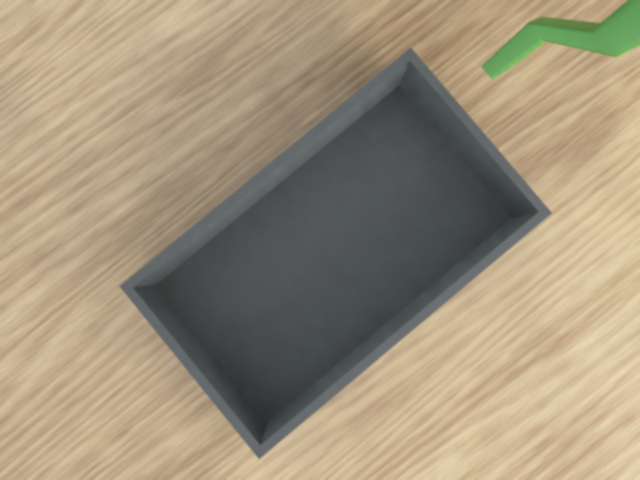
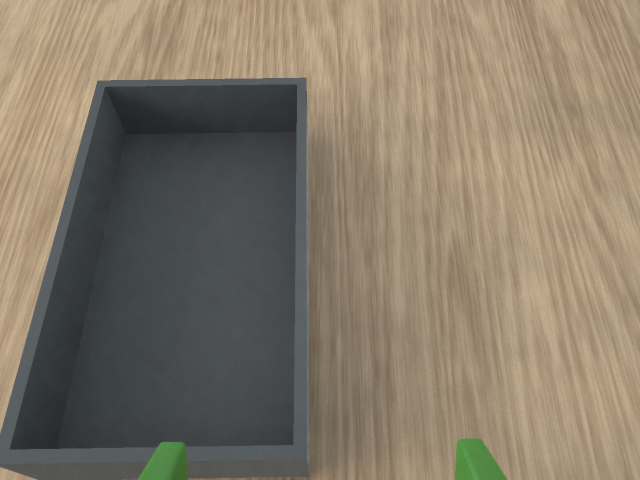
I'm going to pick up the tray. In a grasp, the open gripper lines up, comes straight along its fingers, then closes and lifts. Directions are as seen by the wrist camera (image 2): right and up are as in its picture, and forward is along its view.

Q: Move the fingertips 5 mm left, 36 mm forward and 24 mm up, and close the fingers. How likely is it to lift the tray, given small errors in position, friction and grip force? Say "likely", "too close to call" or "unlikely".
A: too close to call
